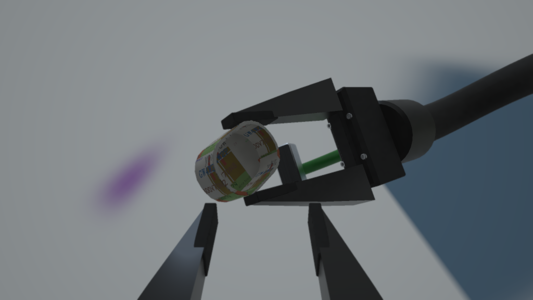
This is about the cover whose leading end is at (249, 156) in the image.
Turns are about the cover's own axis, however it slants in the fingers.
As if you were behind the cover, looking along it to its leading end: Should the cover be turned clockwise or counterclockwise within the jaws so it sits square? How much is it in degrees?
counterclockwise, 26 degrees

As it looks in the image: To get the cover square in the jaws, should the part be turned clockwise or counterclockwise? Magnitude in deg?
clockwise, 26 degrees

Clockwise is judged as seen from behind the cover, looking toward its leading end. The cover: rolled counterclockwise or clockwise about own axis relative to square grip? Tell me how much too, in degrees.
clockwise, 26 degrees

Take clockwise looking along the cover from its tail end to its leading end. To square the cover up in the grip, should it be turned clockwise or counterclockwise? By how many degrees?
counterclockwise, 26 degrees
